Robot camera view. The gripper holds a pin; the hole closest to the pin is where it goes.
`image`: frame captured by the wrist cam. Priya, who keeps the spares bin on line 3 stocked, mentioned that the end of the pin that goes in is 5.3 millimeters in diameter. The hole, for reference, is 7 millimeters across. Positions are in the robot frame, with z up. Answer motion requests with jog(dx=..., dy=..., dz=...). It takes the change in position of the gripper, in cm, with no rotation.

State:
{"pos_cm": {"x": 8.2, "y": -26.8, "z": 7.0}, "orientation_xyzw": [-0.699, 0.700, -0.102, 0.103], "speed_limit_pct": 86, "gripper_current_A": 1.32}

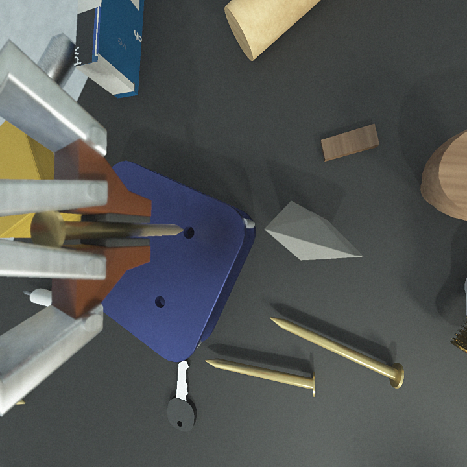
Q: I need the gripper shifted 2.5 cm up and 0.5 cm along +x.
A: jog(dx=0.5, dy=0.0, dz=2.5)
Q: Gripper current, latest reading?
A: 1.32 A
